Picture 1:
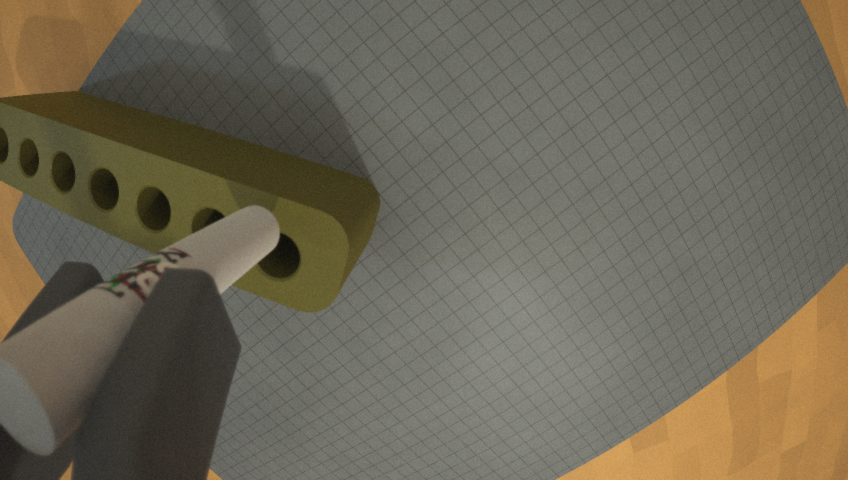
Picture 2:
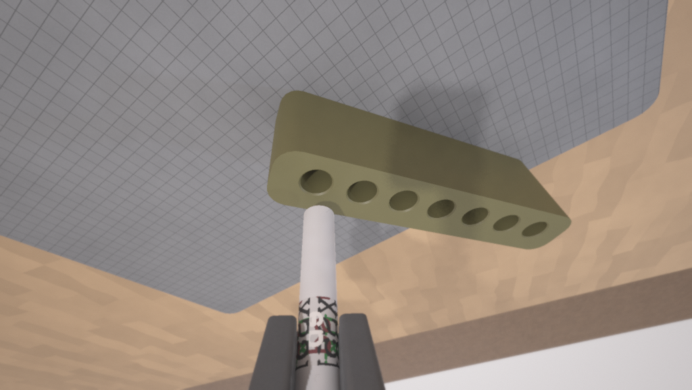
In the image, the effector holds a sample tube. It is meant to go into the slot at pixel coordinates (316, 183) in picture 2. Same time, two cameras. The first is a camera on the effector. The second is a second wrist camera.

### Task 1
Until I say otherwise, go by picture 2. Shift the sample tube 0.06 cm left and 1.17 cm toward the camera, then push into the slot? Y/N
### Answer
No. Tilt the sample tube's back end 3° right and 3° toward the camera, pivoting on its tip. Then make that move, and push it straight in.
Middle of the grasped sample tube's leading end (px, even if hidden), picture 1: [257, 229]
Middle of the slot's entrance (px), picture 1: [276, 256]
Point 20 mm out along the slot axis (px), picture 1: [250, 280]
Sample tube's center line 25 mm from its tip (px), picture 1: [219, 254]
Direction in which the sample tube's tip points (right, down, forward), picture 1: [0.02, -0.26, 0.97]
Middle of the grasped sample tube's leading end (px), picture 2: [319, 213]
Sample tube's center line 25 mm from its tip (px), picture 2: [318, 258]
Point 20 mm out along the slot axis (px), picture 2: [317, 213]
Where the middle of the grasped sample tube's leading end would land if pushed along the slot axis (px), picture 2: [318, 199]
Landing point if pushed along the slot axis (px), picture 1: [270, 220]
